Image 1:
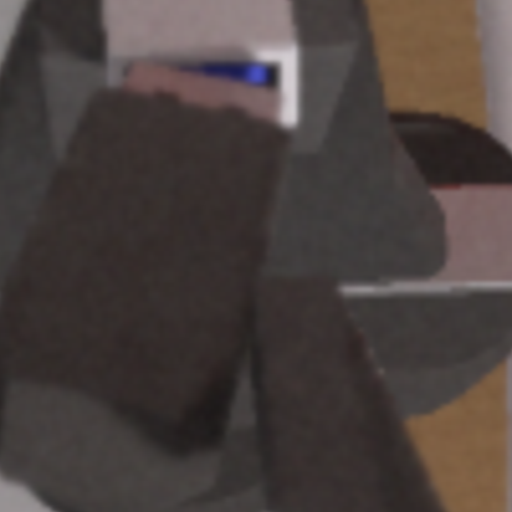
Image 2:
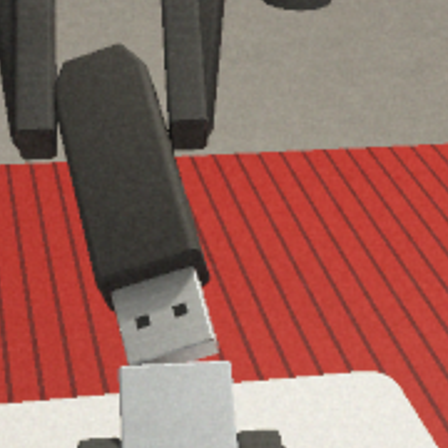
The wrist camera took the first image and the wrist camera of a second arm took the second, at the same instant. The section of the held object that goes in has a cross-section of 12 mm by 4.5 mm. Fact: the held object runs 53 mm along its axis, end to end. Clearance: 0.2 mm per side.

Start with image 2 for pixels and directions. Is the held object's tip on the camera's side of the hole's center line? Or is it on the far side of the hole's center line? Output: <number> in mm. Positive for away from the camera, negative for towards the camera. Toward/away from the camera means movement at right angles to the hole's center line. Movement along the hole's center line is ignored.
0.0

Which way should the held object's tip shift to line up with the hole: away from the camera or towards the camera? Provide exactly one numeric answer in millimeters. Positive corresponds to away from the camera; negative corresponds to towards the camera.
0.0
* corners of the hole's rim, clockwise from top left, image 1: [123, 65], [282, 60], [282, 115], [124, 120]

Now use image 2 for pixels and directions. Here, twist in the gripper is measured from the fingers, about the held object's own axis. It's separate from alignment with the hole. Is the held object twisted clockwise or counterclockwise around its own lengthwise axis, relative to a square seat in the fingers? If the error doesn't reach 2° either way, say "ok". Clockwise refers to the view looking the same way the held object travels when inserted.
clockwise

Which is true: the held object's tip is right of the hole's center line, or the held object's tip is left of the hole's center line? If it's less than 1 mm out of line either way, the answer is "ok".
ok
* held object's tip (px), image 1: [205, 101]
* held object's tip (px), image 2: [174, 359]
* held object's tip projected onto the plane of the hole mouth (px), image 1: [203, 90]
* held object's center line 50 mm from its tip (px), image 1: [93, 423]
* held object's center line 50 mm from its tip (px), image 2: [100, 80]
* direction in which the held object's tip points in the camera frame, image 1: [0.17, -0.34, 0.92]
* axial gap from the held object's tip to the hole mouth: 1.9 mm
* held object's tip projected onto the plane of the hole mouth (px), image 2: [175, 372]
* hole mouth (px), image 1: [203, 90]

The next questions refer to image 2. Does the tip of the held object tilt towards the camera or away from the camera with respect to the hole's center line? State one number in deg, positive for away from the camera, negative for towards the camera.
-4.8

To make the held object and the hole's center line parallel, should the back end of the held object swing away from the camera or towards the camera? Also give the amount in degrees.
towards, 4.8°

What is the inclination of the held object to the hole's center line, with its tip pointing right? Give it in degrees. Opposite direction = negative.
10.3

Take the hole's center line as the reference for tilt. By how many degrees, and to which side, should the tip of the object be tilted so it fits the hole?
10.3° to the left
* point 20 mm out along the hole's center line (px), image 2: [167, 240]
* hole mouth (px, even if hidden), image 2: [174, 372]
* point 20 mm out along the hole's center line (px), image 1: [217, 217]

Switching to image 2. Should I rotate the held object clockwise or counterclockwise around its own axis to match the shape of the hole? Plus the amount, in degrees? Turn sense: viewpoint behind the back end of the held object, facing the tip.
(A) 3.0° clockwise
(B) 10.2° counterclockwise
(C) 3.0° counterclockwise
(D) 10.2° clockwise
B
